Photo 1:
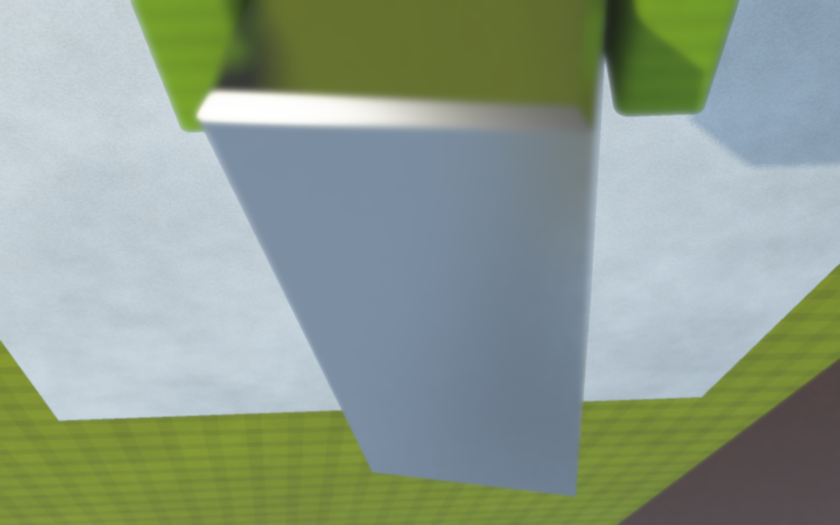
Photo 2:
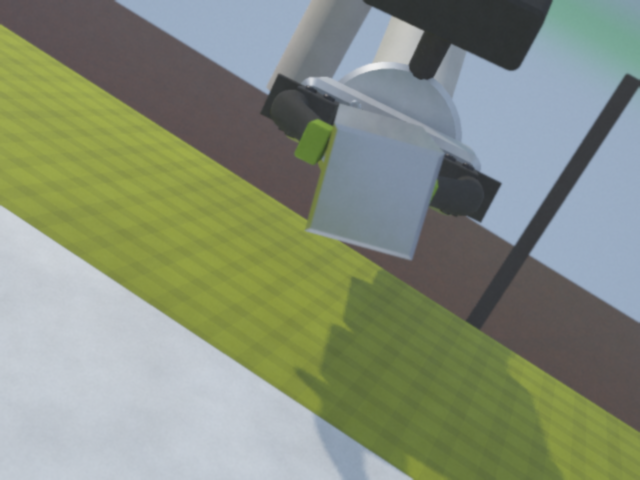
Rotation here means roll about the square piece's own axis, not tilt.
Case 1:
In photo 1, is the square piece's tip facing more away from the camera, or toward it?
away
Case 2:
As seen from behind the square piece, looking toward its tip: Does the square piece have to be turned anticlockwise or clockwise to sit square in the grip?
anticlockwise
